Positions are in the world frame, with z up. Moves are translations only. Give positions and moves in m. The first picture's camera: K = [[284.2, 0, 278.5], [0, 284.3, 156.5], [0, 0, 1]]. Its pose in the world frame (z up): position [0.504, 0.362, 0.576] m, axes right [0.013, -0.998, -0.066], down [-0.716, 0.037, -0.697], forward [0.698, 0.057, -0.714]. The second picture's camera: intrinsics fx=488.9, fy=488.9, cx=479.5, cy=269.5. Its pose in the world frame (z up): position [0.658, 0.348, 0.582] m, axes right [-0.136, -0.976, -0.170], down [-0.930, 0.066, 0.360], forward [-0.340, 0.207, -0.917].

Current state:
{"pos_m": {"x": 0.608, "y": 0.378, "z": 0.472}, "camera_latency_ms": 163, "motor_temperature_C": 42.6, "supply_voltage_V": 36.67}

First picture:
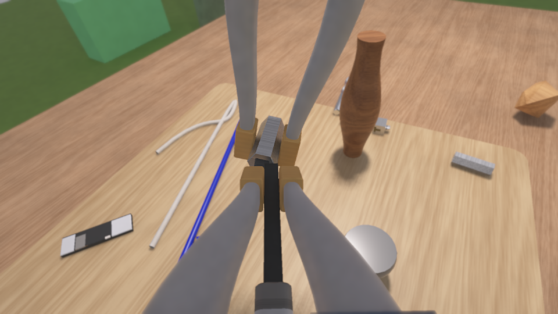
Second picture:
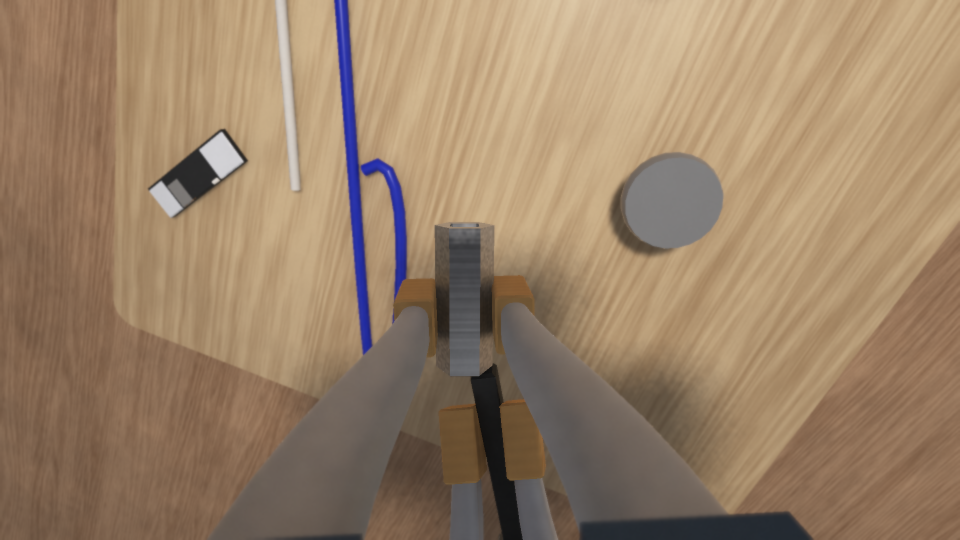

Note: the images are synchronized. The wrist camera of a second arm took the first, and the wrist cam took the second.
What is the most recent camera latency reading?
163 ms
